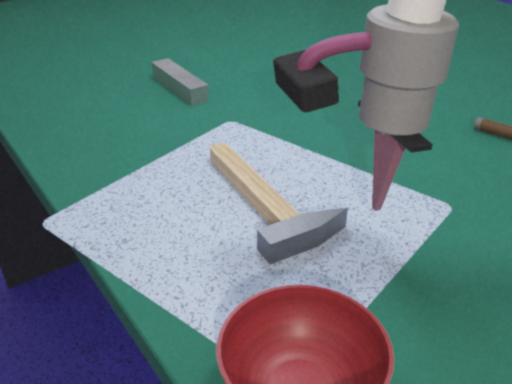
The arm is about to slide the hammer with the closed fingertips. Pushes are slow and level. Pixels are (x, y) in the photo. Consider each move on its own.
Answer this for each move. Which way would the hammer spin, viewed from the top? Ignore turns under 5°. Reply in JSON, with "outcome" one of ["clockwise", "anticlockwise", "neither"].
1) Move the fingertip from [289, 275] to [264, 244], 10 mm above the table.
{"outcome": "clockwise"}
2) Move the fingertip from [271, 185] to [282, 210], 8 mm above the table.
{"outcome": "anticlockwise"}
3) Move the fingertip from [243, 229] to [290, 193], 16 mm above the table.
{"outcome": "clockwise"}
